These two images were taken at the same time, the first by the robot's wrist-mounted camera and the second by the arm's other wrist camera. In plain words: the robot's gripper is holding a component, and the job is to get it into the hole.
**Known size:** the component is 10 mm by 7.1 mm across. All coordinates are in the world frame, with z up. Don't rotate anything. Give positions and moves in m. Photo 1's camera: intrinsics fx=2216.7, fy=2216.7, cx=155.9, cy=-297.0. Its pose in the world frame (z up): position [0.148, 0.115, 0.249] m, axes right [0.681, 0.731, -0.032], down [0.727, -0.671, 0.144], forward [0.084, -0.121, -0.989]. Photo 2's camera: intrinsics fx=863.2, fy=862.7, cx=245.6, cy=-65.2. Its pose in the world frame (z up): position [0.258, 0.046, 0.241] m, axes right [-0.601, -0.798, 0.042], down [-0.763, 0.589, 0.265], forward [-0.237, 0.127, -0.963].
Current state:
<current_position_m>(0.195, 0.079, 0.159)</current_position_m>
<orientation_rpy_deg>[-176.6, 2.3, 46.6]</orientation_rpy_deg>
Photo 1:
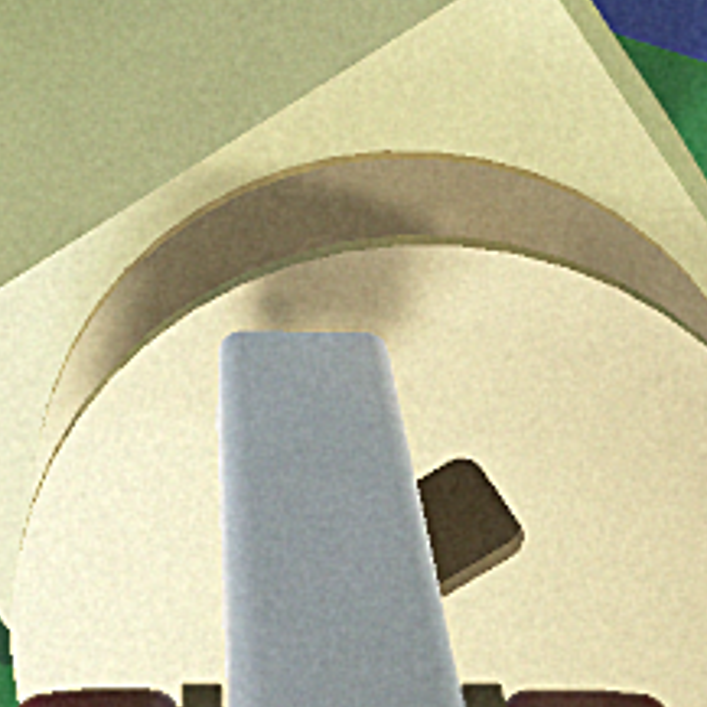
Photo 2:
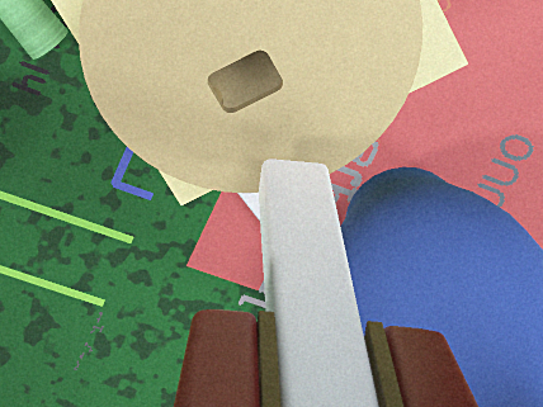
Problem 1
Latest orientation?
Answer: [-176.6, 2.3, 46.6]
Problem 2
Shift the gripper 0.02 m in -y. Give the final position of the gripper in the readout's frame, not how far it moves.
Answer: (0.195, 0.059, 0.159)
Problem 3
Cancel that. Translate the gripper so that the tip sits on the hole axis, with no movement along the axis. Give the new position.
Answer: (0.210, 0.076, 0.159)
